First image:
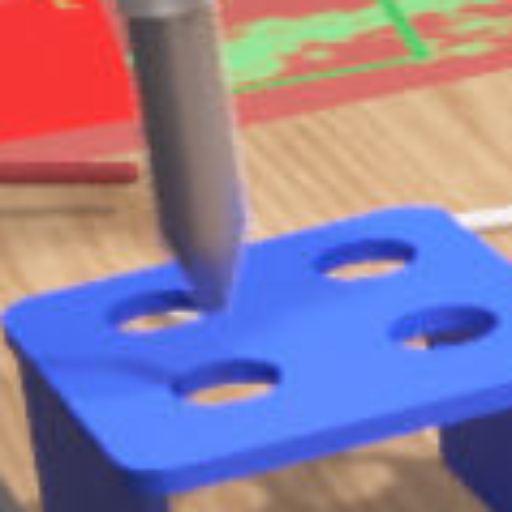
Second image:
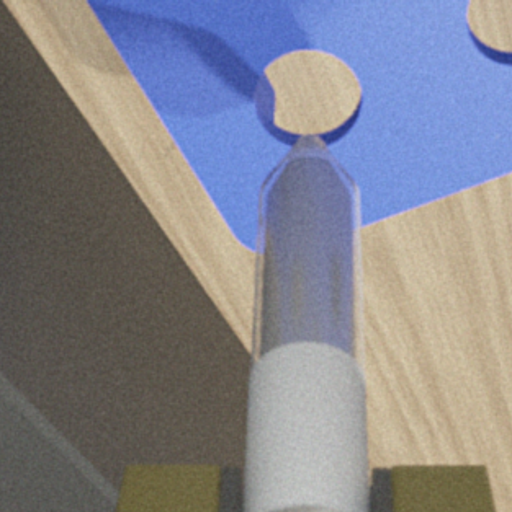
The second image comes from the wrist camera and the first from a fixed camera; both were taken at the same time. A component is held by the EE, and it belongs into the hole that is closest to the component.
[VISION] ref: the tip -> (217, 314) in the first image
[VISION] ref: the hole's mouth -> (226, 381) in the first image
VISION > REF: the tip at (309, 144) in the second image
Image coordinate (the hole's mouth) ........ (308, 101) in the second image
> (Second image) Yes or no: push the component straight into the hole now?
Yes. It's lined up and straight, so slide it straight in.
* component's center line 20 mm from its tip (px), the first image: (194, 171)
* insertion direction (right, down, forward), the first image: [0.15, 0.96, 0.23]
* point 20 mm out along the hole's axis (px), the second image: (308, 195)
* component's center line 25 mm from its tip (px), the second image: (308, 272)
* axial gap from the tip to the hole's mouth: 9.5 mm
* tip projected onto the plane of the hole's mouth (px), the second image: (309, 101)
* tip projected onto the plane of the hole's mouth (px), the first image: (227, 381)
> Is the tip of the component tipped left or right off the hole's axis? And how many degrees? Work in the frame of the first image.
0°
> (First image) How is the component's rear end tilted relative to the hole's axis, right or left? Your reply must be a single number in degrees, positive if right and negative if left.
0
